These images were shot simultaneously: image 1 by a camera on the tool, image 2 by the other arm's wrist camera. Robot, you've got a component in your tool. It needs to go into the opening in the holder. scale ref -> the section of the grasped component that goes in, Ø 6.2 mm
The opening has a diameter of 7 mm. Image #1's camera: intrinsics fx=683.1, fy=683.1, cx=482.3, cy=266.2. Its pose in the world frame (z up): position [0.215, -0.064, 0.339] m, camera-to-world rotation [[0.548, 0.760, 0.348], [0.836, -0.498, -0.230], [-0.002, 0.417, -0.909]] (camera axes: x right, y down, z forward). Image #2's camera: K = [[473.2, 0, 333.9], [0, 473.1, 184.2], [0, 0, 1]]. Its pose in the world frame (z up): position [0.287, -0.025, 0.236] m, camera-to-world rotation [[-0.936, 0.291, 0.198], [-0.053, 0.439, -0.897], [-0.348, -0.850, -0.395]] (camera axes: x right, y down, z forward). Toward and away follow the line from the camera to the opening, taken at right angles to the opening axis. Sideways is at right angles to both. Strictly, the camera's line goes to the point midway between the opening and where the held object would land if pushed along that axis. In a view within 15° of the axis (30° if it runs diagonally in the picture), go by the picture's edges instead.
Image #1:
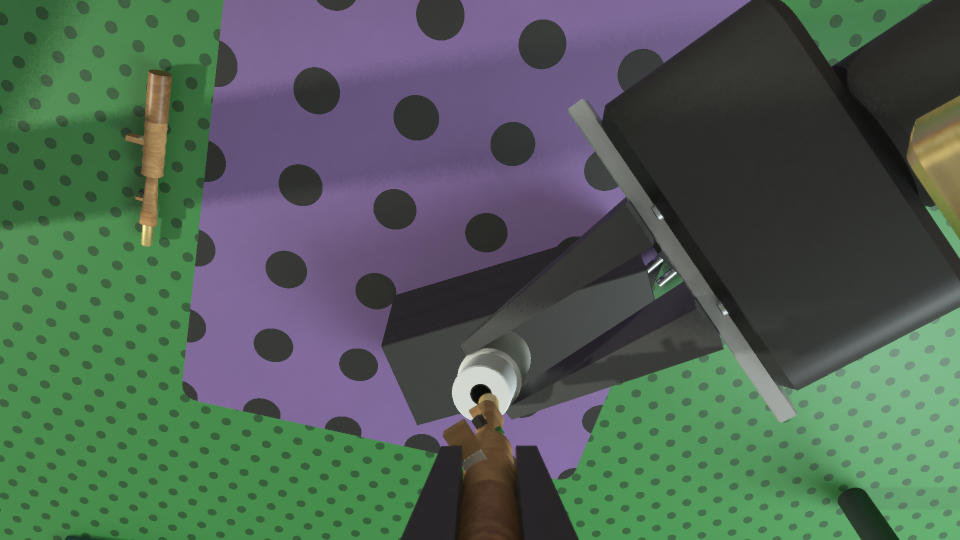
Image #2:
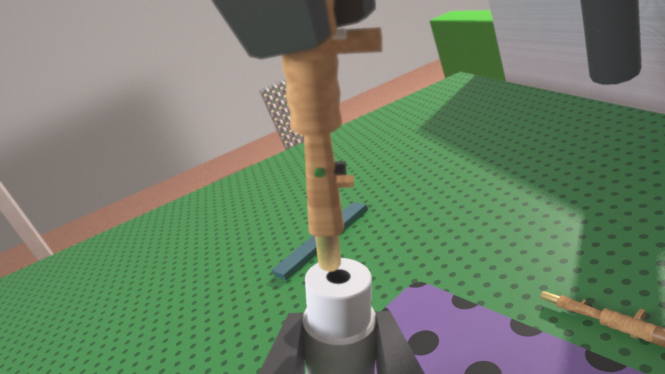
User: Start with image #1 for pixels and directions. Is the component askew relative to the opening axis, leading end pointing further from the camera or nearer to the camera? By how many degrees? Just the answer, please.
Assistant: 8.2° further

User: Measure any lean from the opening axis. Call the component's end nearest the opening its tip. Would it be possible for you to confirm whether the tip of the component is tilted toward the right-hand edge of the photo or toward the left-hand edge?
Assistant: It is tilted toward the left-hand edge.

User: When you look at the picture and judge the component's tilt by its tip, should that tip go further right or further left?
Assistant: The tip should go further right.
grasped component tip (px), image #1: (488, 402)
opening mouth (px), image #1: (481, 394)
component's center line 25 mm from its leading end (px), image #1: (488, 428)
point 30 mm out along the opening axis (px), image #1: (460, 430)
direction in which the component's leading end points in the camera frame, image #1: [0.01, -0.08, 1.00]
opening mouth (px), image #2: (338, 276)
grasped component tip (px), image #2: (329, 263)
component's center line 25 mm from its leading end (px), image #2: (322, 190)
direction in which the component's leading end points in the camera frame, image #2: [0.06, 0.80, 0.59]
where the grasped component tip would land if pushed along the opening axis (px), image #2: (330, 282)
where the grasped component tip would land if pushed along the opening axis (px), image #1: (492, 395)

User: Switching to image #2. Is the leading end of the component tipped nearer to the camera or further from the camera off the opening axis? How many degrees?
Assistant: 10.5° further
